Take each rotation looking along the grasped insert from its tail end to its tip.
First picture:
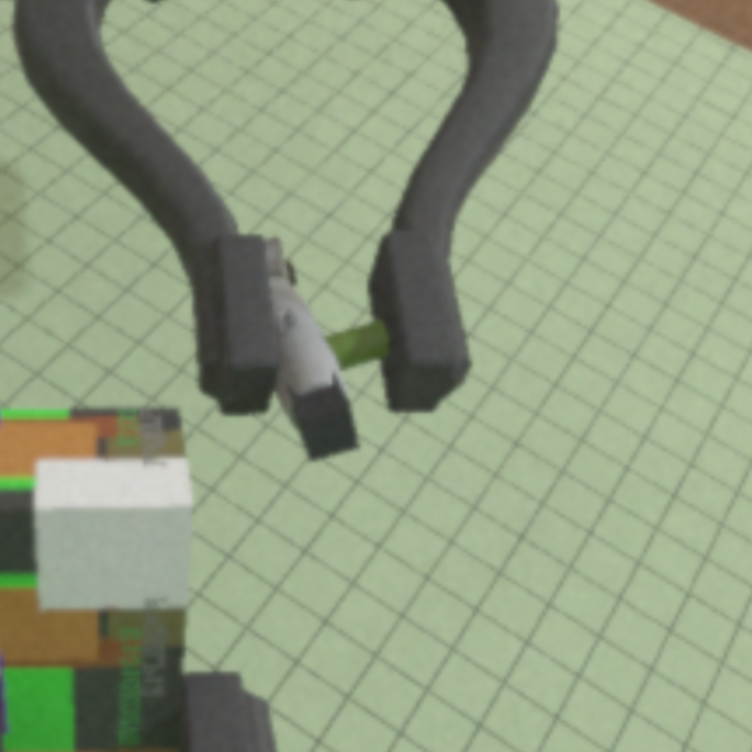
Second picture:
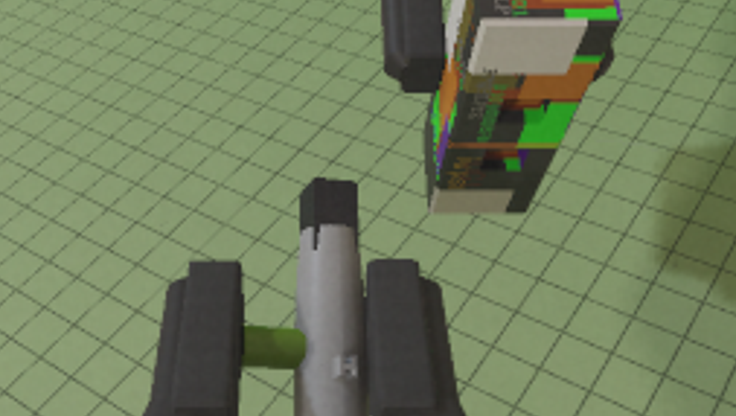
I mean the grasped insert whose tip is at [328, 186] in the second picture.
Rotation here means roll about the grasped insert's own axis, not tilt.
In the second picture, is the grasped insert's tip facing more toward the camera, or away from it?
away
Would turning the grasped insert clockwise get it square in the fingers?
no
